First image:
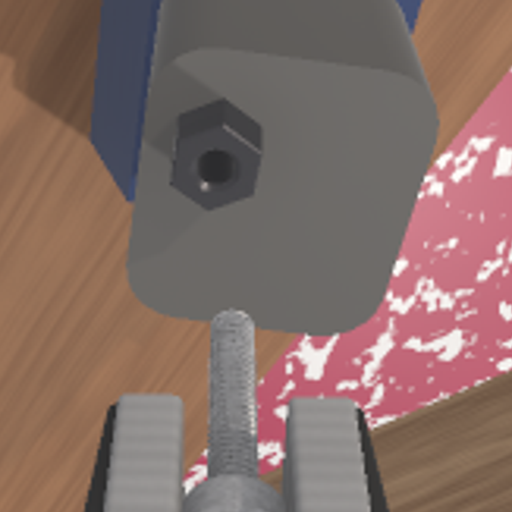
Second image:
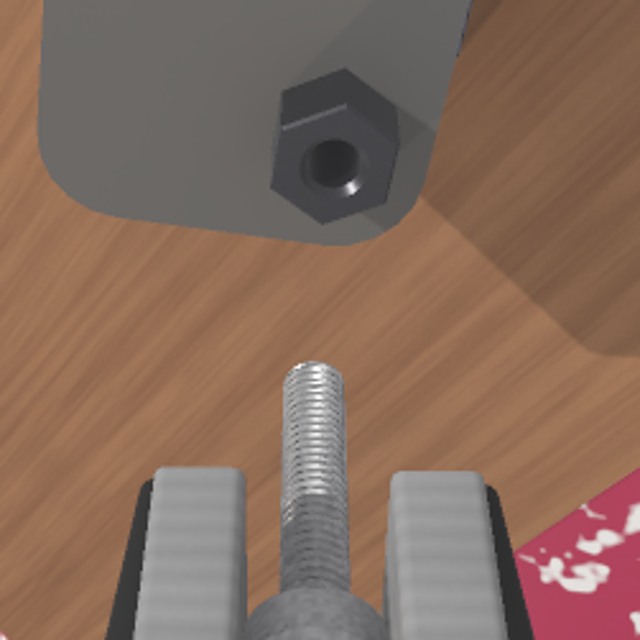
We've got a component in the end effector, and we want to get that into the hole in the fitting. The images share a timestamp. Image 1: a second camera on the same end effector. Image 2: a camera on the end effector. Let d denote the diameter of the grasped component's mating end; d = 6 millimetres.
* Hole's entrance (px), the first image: (215, 170)
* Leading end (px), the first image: (232, 326)
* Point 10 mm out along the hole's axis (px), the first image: (215, 200)
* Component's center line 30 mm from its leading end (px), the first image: (233, 490)
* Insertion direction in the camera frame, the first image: [0.07, -0.64, 0.77]
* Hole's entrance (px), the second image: (334, 167)
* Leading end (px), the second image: (313, 384)
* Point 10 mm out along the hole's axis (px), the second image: (335, 209)
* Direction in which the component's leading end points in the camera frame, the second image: [0.07, -0.62, 0.78]
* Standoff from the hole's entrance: 43.1 mm
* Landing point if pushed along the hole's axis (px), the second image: (312, 169)
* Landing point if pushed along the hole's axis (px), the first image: (231, 169)

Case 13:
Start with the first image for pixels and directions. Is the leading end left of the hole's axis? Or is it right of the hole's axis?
Right

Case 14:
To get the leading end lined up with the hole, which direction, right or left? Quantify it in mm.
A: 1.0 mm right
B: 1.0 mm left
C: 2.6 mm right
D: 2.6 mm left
D

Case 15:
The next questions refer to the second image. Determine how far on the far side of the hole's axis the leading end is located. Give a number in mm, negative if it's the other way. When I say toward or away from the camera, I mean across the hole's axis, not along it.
0.1

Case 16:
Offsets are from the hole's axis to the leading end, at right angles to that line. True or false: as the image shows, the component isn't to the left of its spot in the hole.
False

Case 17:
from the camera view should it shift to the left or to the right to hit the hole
to the right
